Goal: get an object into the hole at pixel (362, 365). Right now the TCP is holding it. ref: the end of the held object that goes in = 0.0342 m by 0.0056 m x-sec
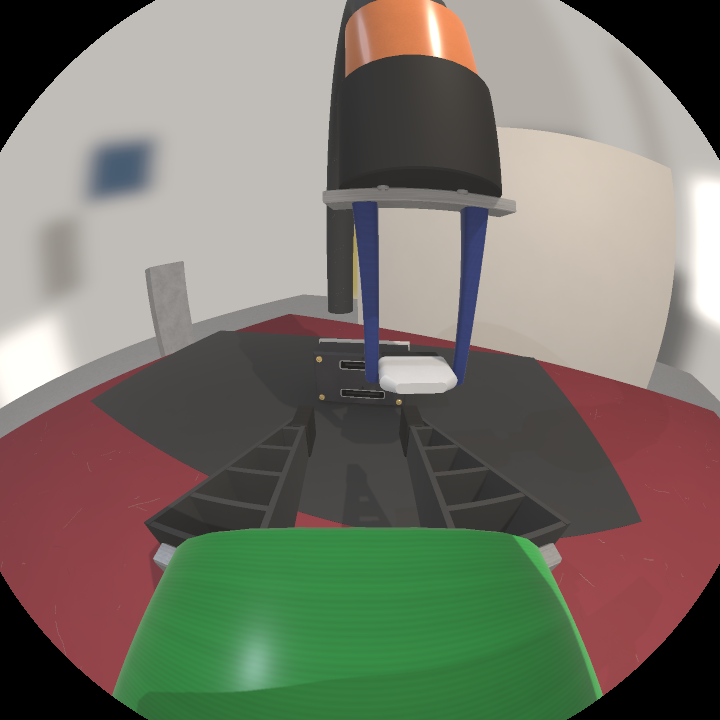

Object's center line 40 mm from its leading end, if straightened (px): (413,388)
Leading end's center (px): (409,356)
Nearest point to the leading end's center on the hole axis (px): (357,386)
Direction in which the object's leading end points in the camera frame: [0.03, -0.40, 0.92]
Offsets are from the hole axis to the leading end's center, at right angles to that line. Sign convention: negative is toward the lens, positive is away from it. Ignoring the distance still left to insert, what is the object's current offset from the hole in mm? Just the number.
-24.6
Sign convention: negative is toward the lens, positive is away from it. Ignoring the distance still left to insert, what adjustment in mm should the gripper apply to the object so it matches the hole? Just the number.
24.6
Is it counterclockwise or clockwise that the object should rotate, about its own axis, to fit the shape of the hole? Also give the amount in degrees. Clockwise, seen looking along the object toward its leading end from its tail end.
Clockwise, 1 deg
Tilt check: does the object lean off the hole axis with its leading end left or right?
Left
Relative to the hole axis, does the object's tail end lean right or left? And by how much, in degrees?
Right, 6 deg
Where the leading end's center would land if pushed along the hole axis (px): (406,339)
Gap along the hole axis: 3.25 cm
